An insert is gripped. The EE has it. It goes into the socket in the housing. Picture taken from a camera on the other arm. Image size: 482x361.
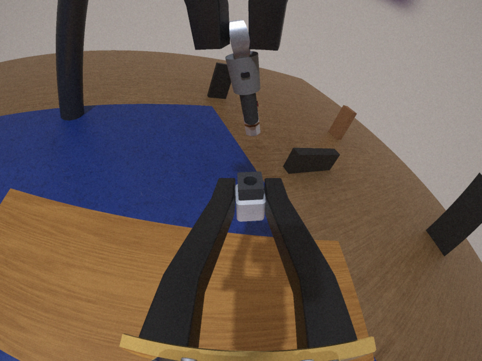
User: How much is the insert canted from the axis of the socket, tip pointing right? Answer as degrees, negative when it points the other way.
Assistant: 7
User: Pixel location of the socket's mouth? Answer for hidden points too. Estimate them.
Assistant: [250, 180]
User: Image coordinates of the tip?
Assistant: [253, 132]
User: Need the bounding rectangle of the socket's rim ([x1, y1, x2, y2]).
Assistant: [243, 175, 256, 184]
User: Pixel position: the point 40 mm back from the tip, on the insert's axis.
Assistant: [239, 43]
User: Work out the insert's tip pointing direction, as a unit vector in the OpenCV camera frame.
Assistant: [0.15, 0.71, 0.69]
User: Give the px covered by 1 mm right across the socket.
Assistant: 1.9
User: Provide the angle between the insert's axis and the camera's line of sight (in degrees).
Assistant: 58 deg
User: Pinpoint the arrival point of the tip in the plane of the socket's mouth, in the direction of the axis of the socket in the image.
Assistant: [252, 178]
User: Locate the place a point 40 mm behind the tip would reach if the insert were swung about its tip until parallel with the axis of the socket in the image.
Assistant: [253, 42]
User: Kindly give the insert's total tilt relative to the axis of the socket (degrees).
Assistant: 7 deg
